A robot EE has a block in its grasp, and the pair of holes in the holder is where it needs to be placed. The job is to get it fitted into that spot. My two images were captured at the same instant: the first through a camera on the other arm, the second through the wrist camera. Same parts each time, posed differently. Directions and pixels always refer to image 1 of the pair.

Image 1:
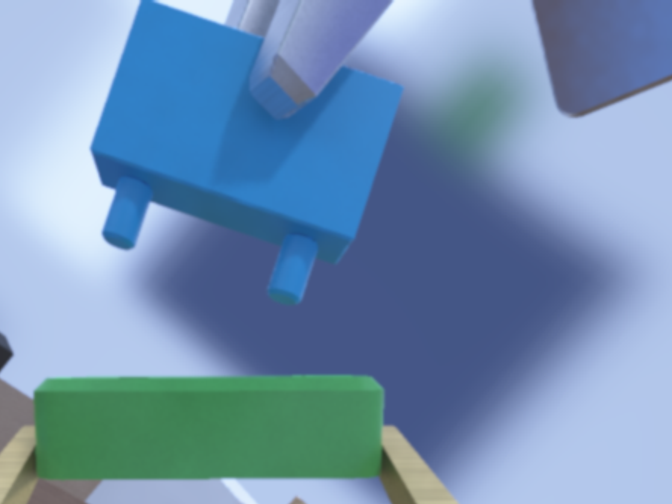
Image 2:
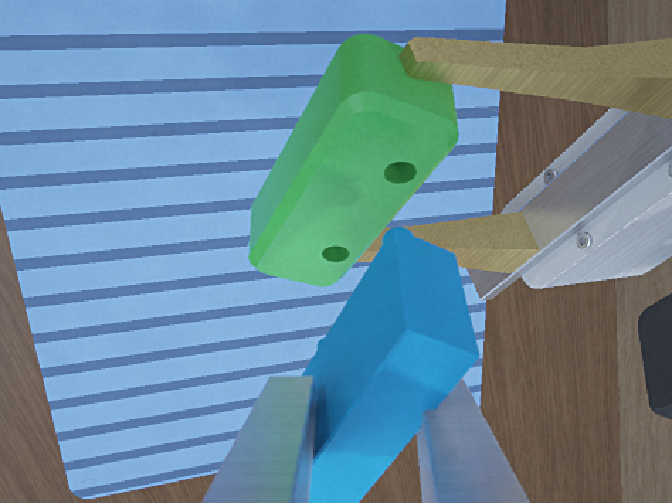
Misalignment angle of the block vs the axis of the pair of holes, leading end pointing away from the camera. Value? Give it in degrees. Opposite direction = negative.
-9.9
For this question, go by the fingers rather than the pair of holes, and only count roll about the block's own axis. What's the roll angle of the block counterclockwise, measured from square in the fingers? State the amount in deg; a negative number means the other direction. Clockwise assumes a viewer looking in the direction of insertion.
-27.1
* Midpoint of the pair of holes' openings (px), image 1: (216, 377)

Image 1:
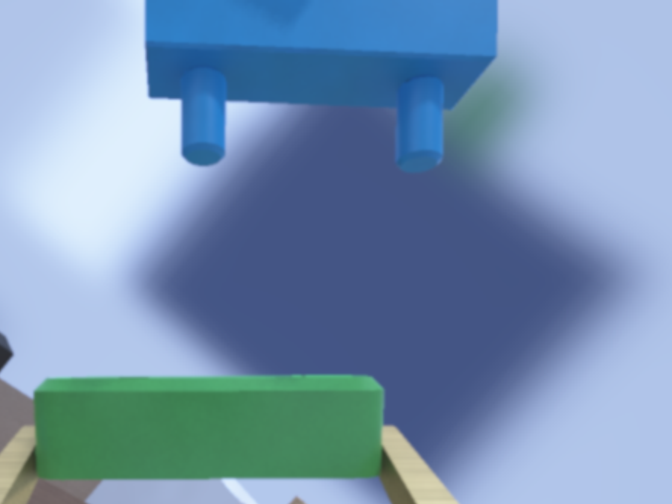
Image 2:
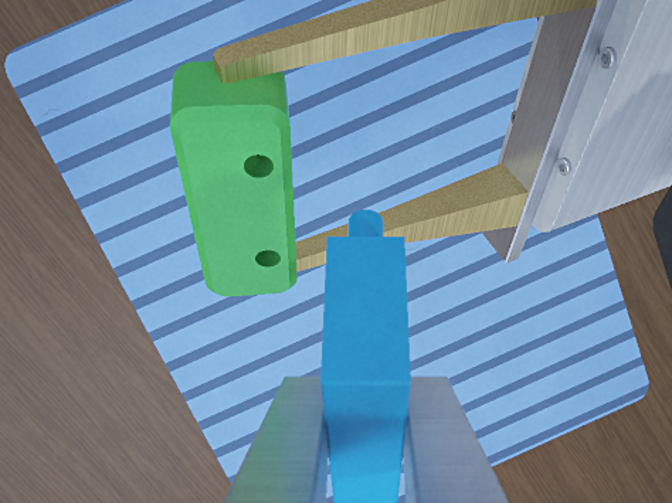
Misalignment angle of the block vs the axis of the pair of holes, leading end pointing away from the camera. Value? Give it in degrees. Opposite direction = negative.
-7.1
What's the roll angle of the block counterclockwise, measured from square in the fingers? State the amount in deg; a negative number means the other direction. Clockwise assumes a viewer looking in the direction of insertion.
0.0
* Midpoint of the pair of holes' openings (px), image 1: (216, 377)

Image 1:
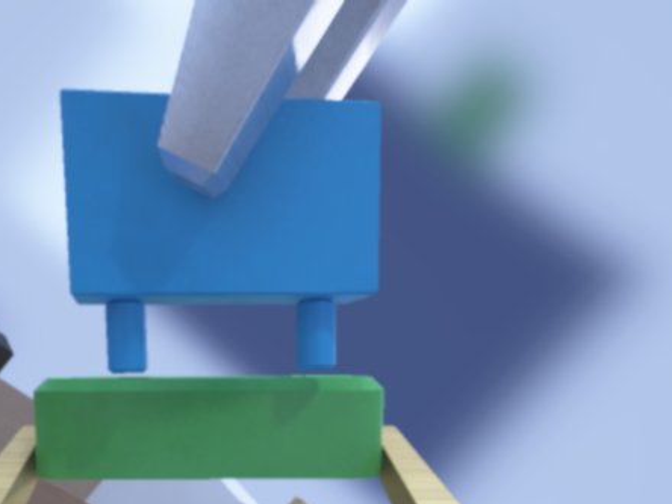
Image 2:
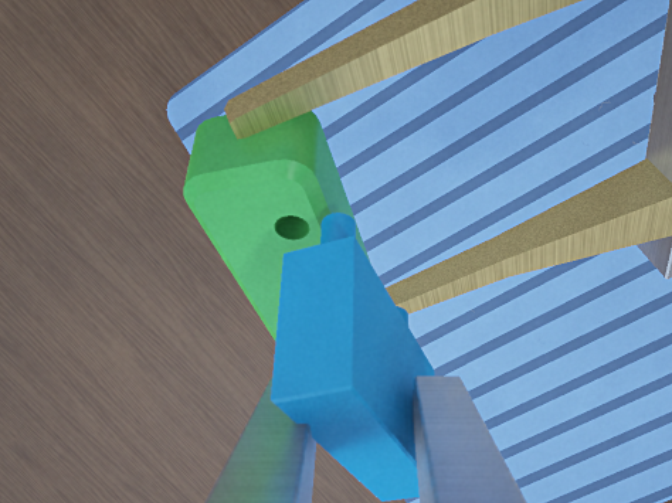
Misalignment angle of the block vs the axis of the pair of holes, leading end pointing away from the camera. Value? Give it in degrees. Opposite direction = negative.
-0.3
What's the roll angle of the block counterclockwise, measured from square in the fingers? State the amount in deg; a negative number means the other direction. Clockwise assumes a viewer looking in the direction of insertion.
20.9
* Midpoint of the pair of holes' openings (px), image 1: (216, 377)

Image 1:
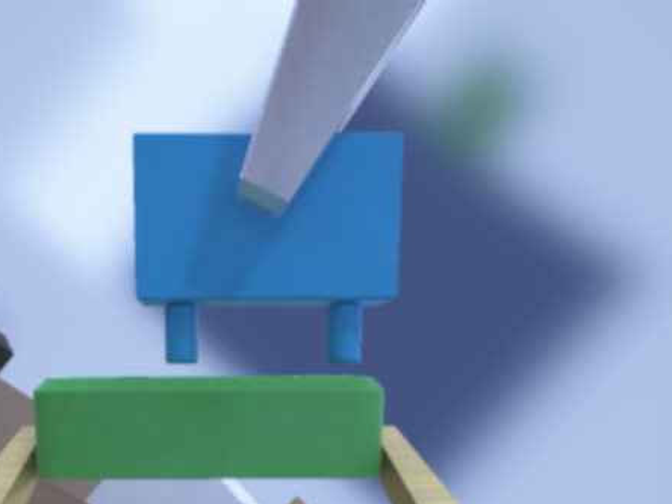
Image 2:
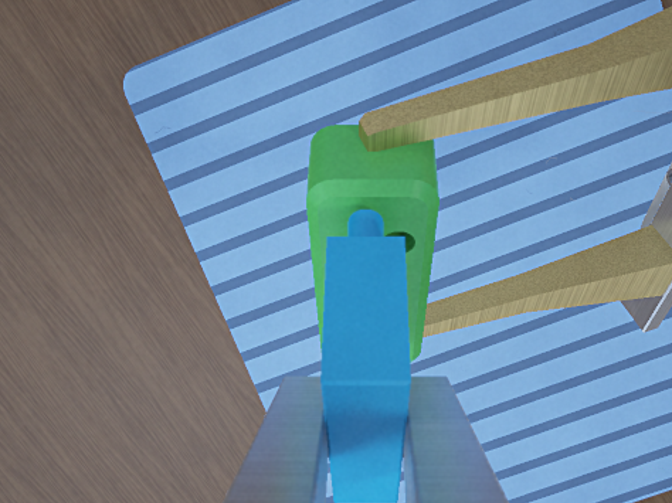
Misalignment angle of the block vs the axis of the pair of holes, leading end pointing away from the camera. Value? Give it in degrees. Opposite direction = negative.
0.0
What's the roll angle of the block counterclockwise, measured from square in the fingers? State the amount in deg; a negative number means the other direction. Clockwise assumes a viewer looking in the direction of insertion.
0.0
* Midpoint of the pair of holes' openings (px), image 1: (216, 377)

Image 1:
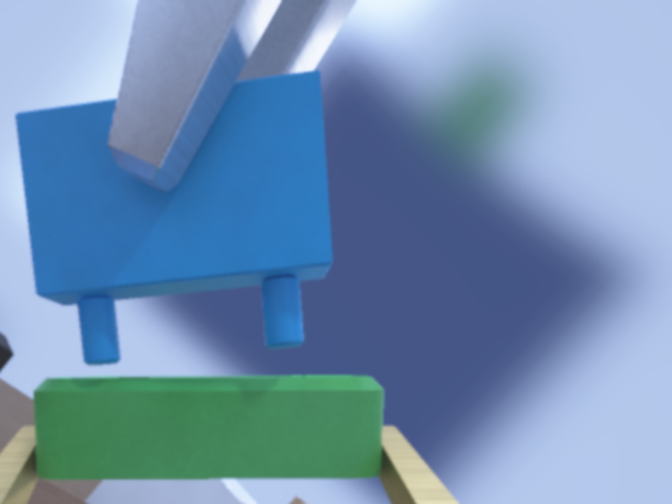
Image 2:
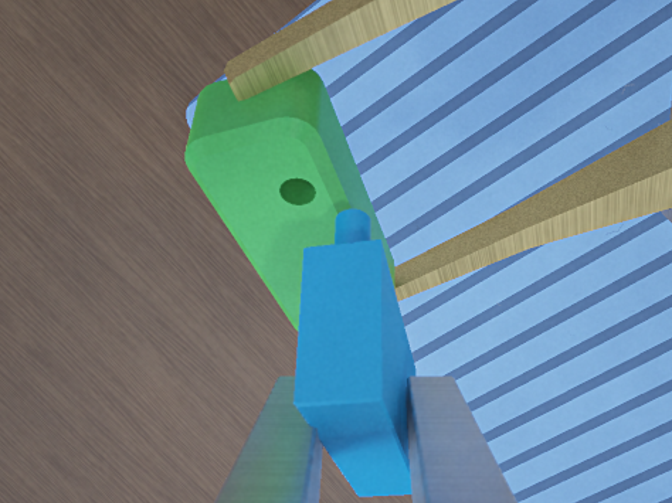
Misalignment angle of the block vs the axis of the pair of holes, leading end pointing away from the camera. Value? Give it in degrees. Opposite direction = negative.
-1.9
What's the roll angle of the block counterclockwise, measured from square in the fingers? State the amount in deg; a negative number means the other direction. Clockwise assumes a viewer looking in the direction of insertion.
10.6
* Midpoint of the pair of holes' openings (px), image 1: (216, 377)
